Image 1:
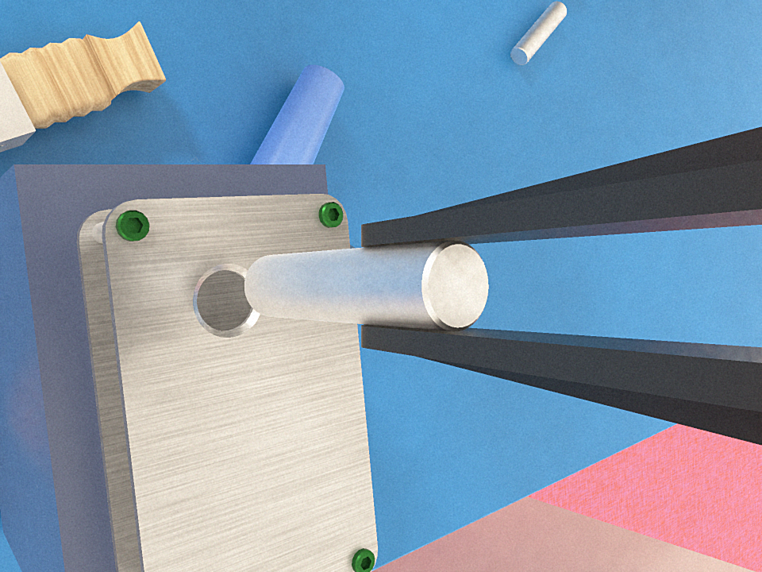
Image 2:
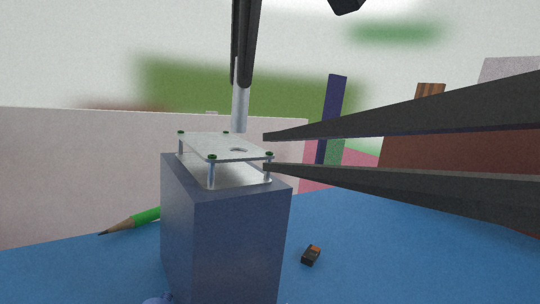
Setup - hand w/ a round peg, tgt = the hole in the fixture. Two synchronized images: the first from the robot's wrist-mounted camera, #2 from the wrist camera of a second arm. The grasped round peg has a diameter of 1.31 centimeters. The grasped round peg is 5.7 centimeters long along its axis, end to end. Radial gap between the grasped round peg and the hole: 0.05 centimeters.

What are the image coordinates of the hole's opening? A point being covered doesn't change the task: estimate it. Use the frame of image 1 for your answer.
(228, 300)

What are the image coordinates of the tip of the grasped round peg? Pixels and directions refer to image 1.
(271, 285)

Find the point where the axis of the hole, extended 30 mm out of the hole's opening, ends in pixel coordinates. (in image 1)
(293, 303)

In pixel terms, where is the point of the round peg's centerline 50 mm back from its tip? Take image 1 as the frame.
(426, 285)

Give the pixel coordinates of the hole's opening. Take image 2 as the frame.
(238, 149)

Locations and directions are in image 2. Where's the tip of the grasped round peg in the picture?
(238, 132)

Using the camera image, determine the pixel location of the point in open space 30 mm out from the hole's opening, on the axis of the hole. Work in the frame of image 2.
(241, 114)

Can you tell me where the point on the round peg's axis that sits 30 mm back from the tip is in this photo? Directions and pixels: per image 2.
(241, 94)

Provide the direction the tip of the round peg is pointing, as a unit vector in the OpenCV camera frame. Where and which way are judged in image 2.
[-0.11, 0.96, 0.24]

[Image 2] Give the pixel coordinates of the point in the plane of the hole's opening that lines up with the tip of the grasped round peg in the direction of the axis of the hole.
(236, 150)

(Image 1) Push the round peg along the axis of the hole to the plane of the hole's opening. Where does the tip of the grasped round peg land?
(239, 285)

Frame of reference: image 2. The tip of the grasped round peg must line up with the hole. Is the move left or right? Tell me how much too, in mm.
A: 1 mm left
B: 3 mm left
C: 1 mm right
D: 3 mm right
C

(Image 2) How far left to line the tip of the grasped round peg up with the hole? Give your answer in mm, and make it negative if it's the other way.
-1

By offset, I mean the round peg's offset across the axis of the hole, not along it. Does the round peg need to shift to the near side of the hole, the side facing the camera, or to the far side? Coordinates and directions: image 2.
far

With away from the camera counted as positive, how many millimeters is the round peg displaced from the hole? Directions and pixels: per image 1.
3 mm
